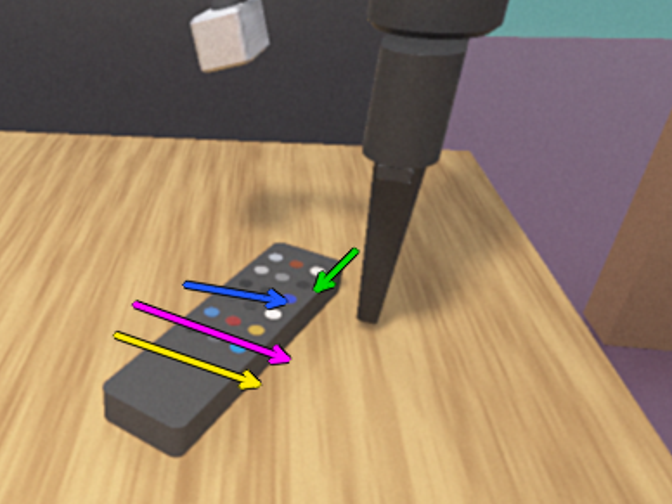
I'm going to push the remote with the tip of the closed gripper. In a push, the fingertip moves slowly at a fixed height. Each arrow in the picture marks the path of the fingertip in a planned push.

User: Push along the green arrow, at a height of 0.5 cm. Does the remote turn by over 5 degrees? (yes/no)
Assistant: no
